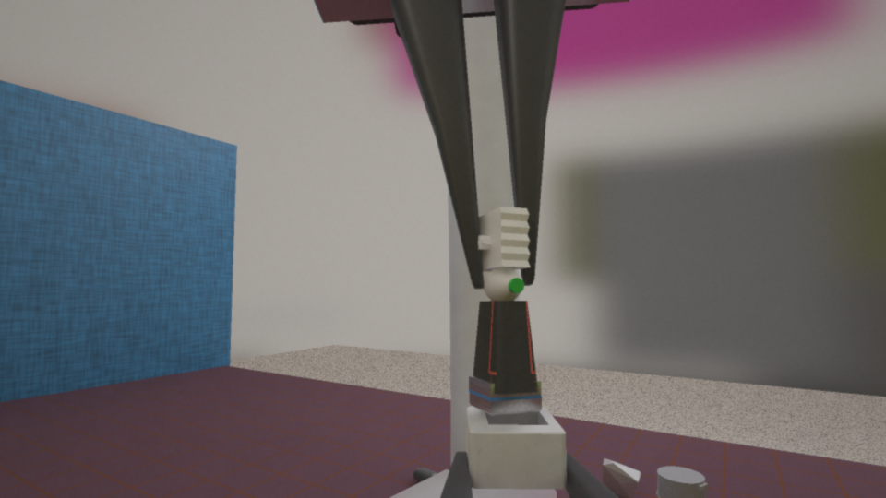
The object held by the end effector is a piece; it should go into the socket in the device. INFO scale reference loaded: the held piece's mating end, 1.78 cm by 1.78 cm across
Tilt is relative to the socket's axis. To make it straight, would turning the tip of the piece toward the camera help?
No
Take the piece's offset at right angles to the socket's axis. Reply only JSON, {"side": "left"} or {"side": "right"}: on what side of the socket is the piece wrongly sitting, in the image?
{"side": "left"}
